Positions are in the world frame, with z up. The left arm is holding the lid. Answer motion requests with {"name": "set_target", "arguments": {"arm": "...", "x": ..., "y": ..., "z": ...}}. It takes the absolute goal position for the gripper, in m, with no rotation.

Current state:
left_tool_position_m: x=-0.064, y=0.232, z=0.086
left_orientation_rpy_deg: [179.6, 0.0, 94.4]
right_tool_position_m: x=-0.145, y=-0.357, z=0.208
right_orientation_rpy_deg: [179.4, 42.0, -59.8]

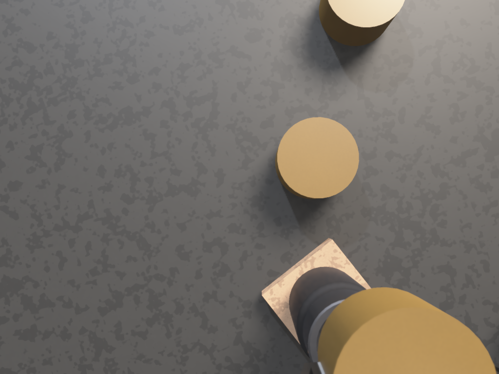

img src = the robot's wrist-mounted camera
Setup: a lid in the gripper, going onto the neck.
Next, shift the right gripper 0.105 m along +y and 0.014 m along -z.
{"name": "set_target", "arguments": {"arm": "right", "x": -0.145, "y": -0.252, "z": 0.194}}
